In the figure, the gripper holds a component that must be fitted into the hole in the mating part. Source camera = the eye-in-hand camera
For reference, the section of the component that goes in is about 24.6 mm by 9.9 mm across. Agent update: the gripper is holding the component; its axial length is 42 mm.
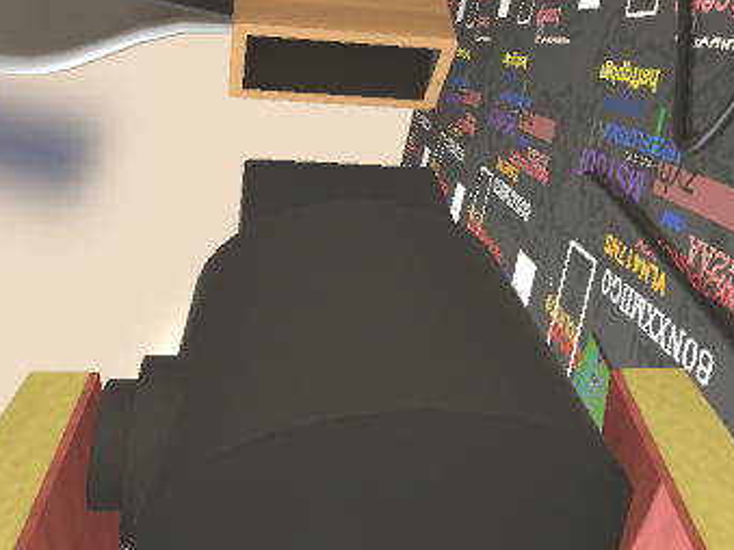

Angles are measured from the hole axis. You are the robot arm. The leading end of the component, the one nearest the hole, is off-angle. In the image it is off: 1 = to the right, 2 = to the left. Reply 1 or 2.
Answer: 2

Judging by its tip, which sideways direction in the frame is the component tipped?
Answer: Left

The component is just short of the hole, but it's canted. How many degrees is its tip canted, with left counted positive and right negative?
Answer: +3.9°

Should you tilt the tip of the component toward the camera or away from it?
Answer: toward

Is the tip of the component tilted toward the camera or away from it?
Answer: away

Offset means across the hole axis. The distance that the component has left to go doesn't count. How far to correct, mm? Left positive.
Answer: -1.6 mm

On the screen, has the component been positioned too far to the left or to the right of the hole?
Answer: It has been positioned too far to the left.

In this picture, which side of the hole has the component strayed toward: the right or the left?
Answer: It has strayed toward the left.

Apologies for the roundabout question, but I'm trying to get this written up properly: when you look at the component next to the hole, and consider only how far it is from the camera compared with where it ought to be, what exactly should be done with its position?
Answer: Move it closer to the camera

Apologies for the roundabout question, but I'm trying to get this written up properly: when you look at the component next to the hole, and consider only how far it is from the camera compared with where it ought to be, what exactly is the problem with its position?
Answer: It's too far from the camera

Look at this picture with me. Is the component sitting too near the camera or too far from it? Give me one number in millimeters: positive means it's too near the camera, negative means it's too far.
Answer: -12.0 mm
